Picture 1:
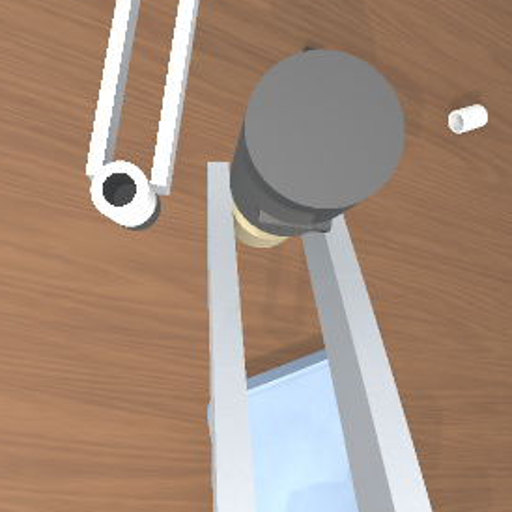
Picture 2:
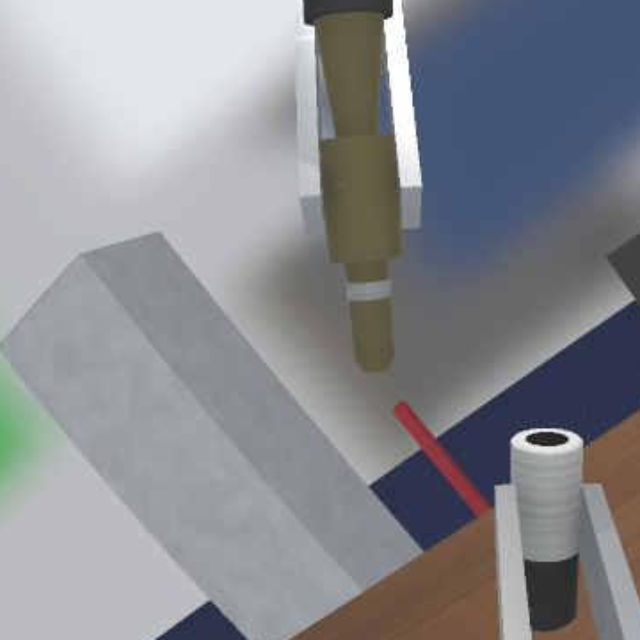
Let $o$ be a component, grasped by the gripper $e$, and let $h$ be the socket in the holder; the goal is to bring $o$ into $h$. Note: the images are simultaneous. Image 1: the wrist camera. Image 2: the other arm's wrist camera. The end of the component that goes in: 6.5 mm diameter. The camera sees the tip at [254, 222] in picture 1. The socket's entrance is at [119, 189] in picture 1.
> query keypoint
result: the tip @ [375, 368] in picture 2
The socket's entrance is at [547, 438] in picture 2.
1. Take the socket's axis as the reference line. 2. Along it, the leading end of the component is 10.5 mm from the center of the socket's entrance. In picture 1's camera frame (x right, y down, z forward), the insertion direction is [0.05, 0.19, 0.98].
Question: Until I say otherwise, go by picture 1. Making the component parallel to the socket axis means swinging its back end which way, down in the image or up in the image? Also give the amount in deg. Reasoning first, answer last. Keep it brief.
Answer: Tip at [254, 222]
50 mm back along its center line: [283, 183]
If it were straight, that would be at [266, 184]
The difference has a component of 0.8 px up in the image
At about 8.48 px/mm, that's 0.8 / 8.48 = 0.1 mm
Its back end leans asin(0.1 / 50) = 0° that way
So: 0 degrees
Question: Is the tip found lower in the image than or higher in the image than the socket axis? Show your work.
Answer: Tip at [254, 222], socket at [119, 189]
Gap along the axis ≈ 10.5 mm
Pushed straight in, it lands at [252, 227]
Its miss has a component of 38.5 px down in the image
Scale that way ≈ 5.28 px/mm
Offset = 38.5 / 5.28 = 7.3 mm
So: Lower
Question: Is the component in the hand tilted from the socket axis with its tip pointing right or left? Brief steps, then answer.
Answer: Tip at [254, 222]
50 mm back along its center line: [283, 183]
If it were straight, that would be at [266, 184]
The difference has a component of 17.3 px right
At about 8.56 px/mm, that's 17.3 / 8.56 = 2.0 mm
Its back end leans asin(2.0 / 50) = 2° that way, so its tip points left
So: Left
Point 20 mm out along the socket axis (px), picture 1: [103, 174]
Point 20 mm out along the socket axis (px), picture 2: [548, 308]
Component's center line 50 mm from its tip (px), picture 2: [350, 37]
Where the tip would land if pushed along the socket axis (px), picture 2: [379, 434]
